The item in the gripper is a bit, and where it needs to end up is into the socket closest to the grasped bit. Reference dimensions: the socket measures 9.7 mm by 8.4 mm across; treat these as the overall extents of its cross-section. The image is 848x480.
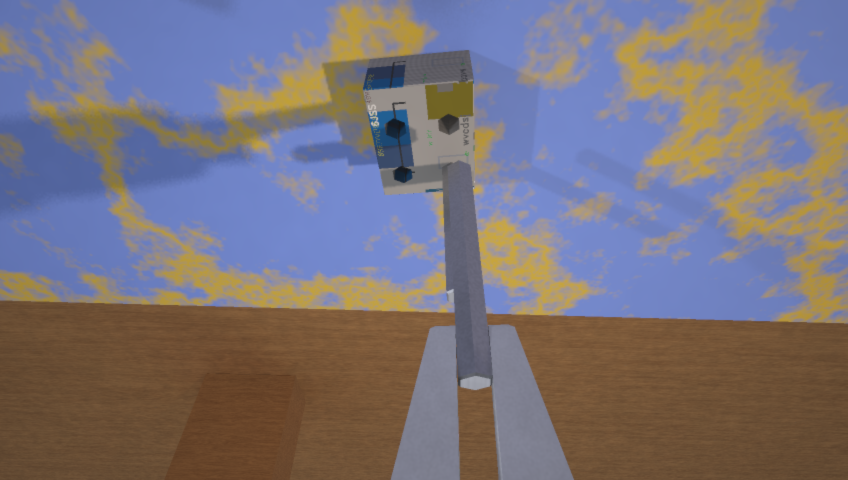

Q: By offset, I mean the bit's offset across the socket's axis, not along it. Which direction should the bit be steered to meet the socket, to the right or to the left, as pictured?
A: It should be steered to the left.
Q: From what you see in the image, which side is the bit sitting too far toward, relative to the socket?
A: The right
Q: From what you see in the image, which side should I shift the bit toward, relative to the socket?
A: The left
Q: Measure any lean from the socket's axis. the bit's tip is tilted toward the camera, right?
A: yes
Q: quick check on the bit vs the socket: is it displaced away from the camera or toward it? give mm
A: away from the camera, 3.0 mm
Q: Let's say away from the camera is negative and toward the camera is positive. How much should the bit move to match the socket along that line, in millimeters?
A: +3.0 mm
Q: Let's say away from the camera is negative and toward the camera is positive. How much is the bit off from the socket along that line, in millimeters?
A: -3.0 mm
